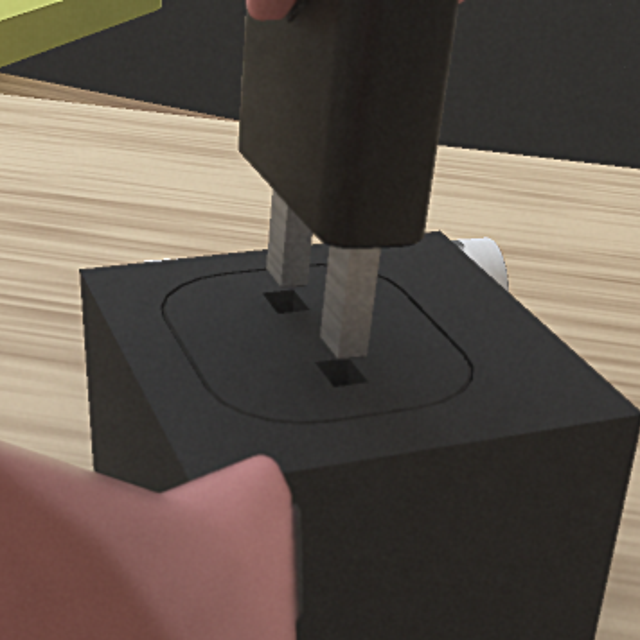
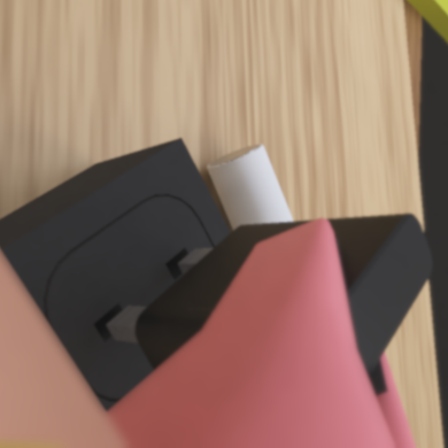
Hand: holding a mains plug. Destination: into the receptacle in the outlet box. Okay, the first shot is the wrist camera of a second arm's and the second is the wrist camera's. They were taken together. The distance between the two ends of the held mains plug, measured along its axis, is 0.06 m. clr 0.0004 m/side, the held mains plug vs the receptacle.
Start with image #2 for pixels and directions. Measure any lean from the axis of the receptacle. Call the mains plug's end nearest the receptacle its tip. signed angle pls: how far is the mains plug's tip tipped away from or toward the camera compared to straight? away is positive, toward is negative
-2°
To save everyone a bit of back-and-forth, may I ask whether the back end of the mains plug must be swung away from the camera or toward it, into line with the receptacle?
Toward
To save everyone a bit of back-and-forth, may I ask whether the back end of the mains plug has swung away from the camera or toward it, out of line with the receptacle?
Away
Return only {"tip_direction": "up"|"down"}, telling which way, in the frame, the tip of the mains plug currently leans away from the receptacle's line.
{"tip_direction": "up"}
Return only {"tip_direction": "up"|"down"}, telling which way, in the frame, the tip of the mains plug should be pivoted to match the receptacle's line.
{"tip_direction": "down"}
